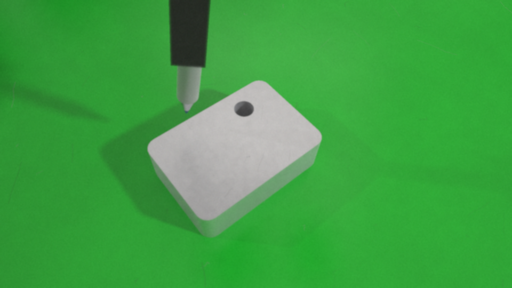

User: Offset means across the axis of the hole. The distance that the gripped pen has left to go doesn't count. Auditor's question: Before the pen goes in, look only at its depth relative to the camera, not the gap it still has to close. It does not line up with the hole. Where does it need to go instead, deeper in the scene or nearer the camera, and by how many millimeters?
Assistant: Deeper in the scene, 10 mm
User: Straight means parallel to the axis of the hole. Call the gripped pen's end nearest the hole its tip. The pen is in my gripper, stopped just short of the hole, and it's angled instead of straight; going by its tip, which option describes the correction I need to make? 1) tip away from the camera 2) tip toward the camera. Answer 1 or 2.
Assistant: 2
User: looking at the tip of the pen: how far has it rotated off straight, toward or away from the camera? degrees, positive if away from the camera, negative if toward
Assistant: +6.2°
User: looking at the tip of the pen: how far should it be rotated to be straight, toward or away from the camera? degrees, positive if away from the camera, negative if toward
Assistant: -6.2°
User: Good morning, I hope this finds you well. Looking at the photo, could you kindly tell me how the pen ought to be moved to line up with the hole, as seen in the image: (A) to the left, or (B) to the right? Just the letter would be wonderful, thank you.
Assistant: B
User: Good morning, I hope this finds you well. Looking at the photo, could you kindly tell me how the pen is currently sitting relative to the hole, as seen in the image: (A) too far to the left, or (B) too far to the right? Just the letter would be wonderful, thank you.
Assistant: A
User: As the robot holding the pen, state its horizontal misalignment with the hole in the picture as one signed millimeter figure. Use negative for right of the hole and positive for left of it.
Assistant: +32 mm
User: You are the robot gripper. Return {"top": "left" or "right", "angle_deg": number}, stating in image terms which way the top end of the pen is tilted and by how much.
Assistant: {"top": "right", "angle_deg": 8.3}
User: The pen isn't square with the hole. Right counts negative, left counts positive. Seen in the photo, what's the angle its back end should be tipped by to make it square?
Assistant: 8.3°
